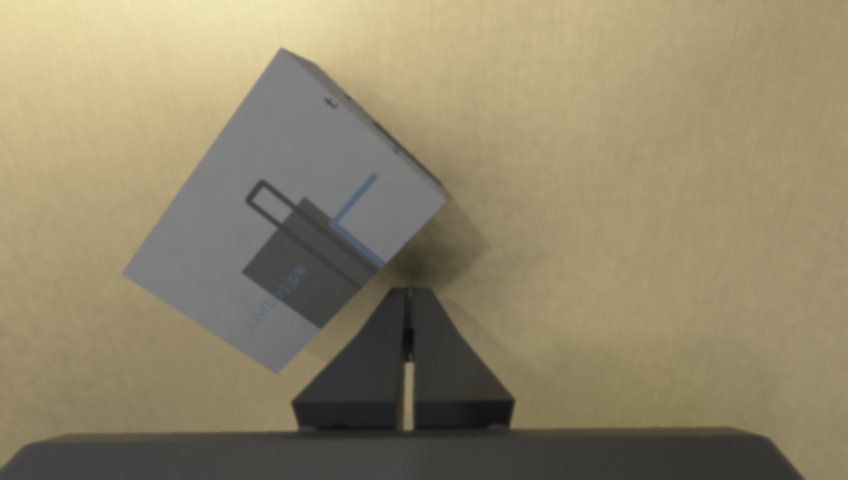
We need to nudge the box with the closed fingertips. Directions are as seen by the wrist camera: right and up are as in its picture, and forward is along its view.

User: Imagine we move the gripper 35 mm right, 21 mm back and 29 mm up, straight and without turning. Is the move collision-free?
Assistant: Yes.
